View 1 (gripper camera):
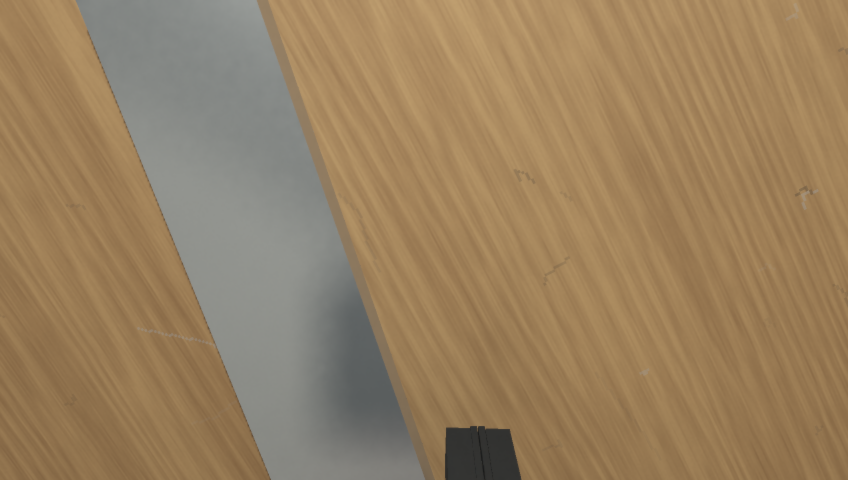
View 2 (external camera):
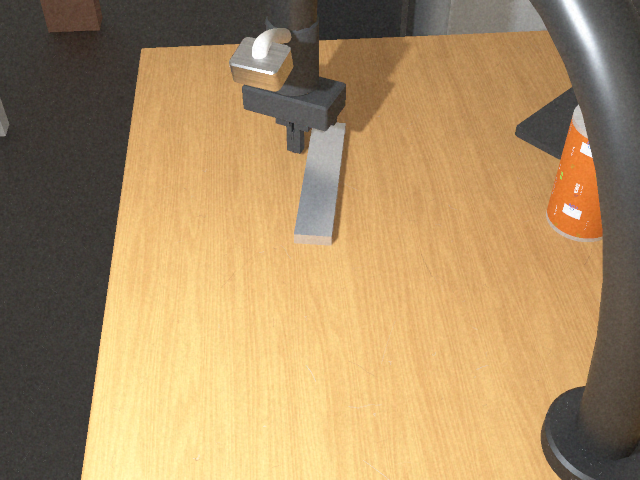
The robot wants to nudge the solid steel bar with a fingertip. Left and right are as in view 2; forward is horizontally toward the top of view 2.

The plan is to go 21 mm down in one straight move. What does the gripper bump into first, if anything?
The table
